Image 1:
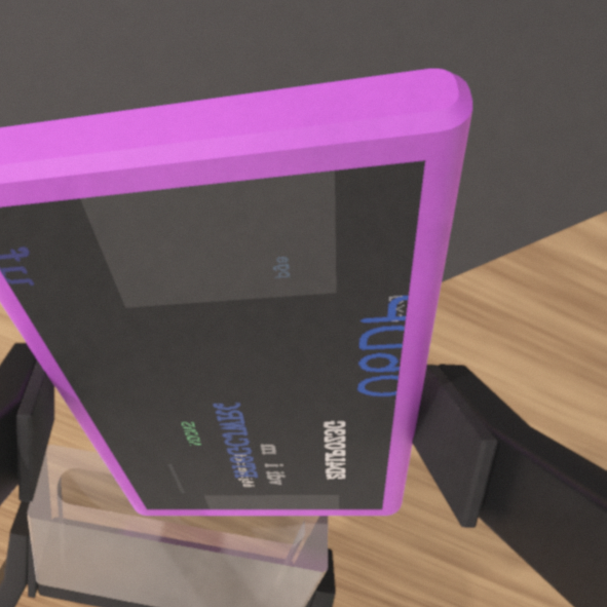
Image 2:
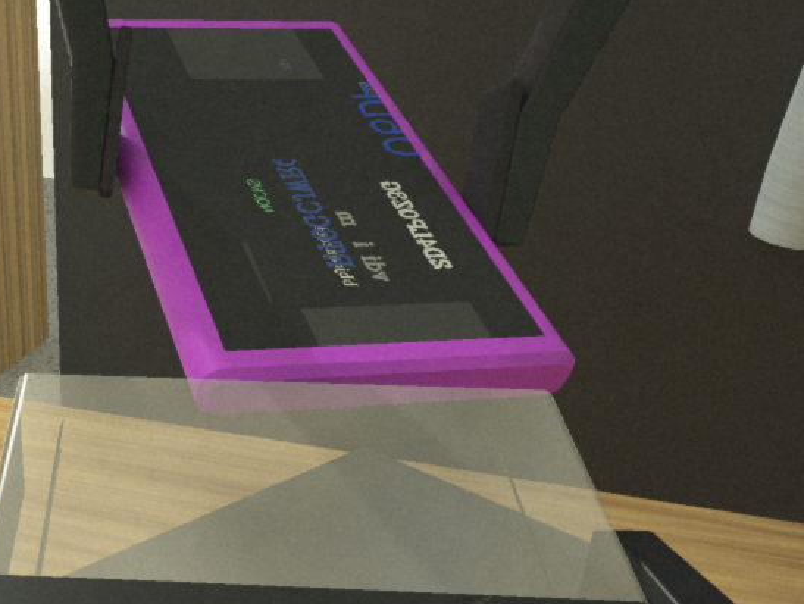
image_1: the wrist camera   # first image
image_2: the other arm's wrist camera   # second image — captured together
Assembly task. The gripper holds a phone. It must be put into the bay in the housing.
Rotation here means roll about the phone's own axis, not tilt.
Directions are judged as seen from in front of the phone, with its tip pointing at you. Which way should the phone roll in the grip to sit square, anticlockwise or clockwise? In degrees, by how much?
1° clockwise

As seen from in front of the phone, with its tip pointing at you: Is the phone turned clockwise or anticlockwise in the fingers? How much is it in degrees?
1° anticlockwise

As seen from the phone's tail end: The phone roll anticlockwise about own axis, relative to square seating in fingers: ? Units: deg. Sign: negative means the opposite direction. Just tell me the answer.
-1
